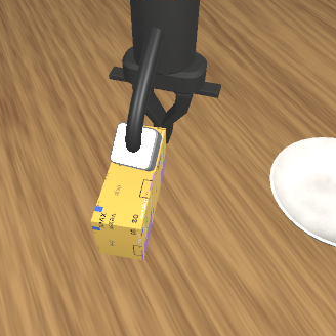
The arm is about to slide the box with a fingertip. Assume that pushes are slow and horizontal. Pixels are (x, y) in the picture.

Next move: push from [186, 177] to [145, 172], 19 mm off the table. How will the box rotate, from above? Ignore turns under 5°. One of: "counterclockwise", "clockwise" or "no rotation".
counterclockwise
